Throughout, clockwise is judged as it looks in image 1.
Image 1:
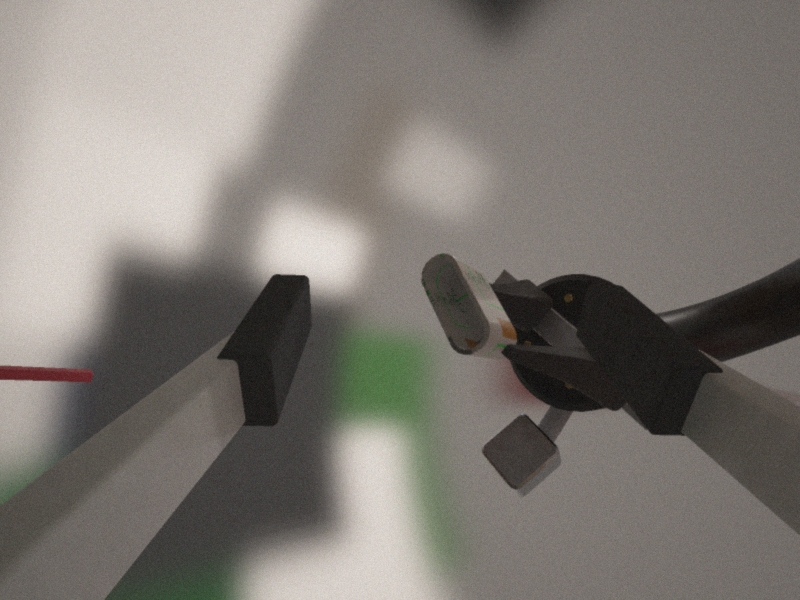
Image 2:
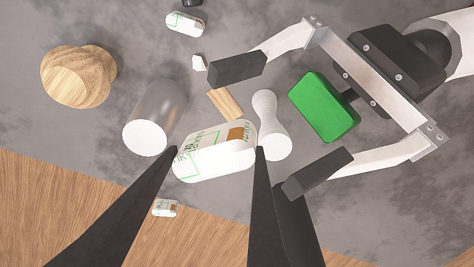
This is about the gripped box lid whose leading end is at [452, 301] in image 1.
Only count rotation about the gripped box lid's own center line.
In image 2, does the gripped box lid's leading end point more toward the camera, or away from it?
away
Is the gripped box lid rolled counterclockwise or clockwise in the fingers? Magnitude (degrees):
clockwise, 17 degrees
